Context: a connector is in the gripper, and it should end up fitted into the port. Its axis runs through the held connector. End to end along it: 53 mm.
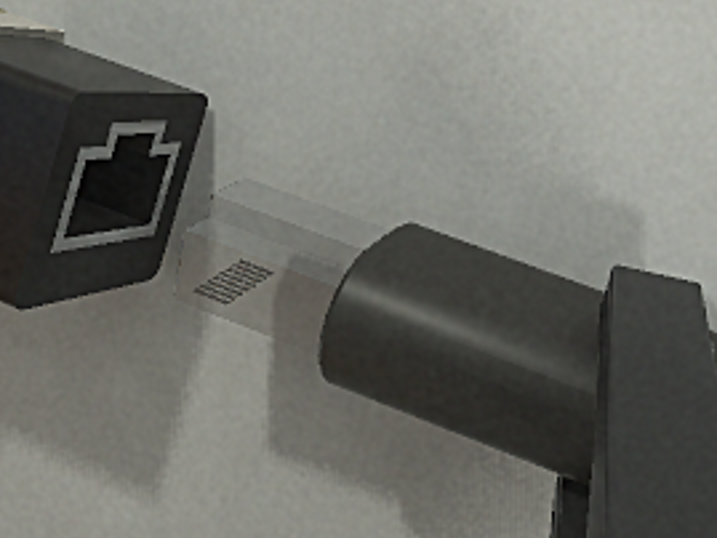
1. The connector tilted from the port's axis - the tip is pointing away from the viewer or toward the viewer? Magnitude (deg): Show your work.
Tip at (217, 240)
30 mm back along its center line: (527, 357)
If it were straight, that would be at (525, 359)
The difference has a component of 1.7 px away from the viewer
At about 2.61 px/mm, that's 1.7 / 2.61 = 0.7 mm
Its back end leans asin(0.7 / 30) = 1° that way, so its tip points toward the viewer
Final answer: toward, 1 degree

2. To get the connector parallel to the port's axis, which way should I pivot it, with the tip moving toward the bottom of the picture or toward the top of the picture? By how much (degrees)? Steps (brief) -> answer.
Tip at (217, 240)
30 mm back along its center line: (527, 357)
If it were straight, that would be at (525, 359)
The difference has a component of 2.3 px toward the top of the picture
At about 12.3 px/mm, that's 2.3 / 12.3 = 0.2 mm
Its back end leans asin(0.2 / 30) = 0° that way
Final answer: 0 degrees

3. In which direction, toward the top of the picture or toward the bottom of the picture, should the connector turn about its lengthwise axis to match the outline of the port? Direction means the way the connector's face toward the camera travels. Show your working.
Across its tip, its midline runs from (210, 284) to (224, 195)
Matched to the port, that would run from (203, 287) to (231, 193)
So it's rolled about 14° toward the bottom of the picture
Final answer: up

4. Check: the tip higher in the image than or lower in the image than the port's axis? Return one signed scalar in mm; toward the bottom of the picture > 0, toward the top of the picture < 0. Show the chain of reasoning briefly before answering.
Tip at (217, 240), port at (119, 194)
Gap along the axis ≈ 10.7 mm
Pushed straight in, it lands at (116, 201)
Its miss has a component of 8.1 px toward the bottom of the picture
Scale that way ≈ 11.37 px/mm
Offset = 8.1 / 11.37 = 0.7 mm
Final answer: 0.7
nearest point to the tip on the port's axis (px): (220, 232)
